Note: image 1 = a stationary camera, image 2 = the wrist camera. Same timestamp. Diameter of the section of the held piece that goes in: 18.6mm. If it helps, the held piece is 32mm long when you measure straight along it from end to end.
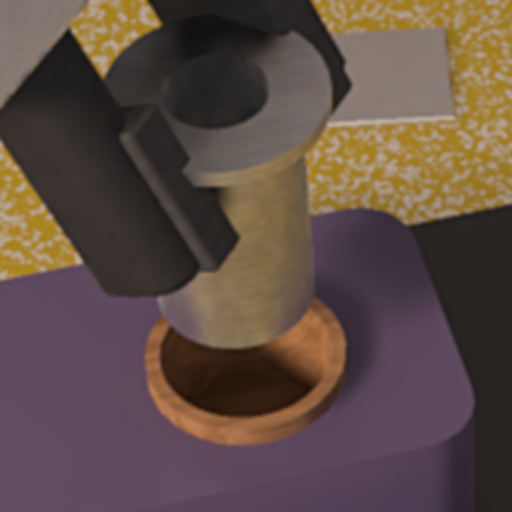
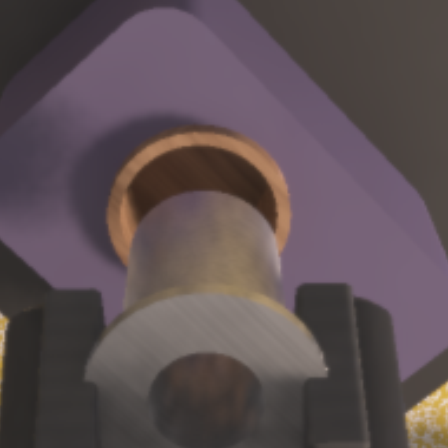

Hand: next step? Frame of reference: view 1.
It's lined up and straight, so push it straight in.
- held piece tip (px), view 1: (236, 289)
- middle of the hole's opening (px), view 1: (245, 352)
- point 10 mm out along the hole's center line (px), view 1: (239, 297)
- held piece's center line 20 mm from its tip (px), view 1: (223, 168)
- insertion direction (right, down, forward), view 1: [0.01, 0.61, 0.79]
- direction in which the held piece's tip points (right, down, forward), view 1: [0.01, 0.61, 0.79]
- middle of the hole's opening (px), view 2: (199, 218)
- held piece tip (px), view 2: (203, 258)
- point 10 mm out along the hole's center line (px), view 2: (199, 251)
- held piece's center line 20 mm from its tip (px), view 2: (205, 341)
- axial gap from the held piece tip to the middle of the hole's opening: 11.9 mm
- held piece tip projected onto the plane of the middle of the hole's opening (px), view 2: (203, 218)
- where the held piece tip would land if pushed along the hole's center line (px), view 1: (243, 354)
